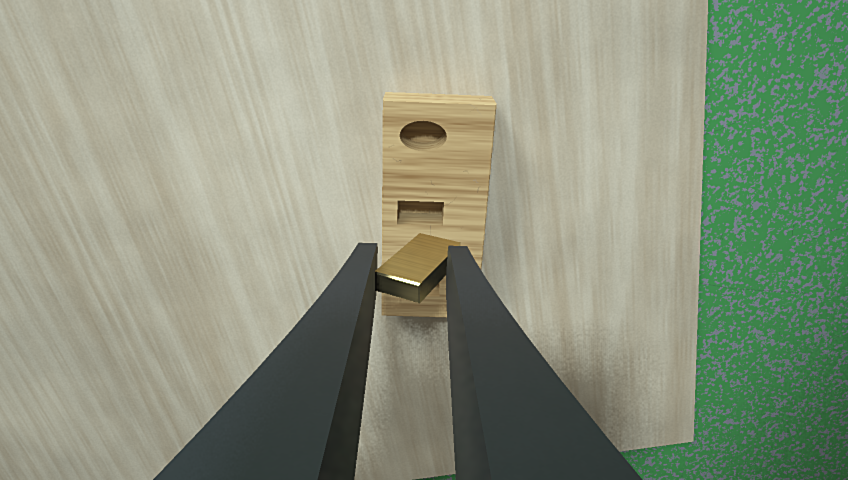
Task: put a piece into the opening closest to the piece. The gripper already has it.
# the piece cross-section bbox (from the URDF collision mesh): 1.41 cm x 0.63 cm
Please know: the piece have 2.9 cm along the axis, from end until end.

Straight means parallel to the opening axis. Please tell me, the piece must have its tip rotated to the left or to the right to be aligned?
To the left.

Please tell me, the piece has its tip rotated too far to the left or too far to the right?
Too far to the right.

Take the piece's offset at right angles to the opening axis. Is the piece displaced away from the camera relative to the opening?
No

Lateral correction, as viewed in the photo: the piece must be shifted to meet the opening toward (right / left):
Left

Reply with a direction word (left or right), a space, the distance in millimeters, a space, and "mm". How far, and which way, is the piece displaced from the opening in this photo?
right 6.4 mm
